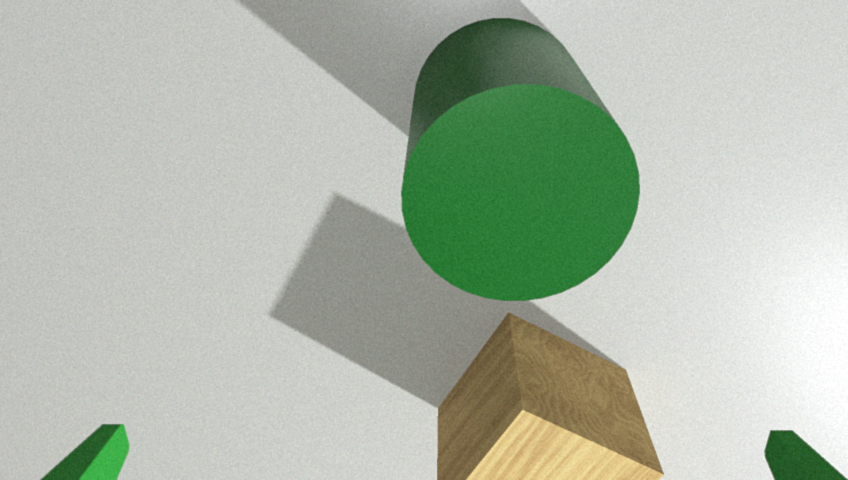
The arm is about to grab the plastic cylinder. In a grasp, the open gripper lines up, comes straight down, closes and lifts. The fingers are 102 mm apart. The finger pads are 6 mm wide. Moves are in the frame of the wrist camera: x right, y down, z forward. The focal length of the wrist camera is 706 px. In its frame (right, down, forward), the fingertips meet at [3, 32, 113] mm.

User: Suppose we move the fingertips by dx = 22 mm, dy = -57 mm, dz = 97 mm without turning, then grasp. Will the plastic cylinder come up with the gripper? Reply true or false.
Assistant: true
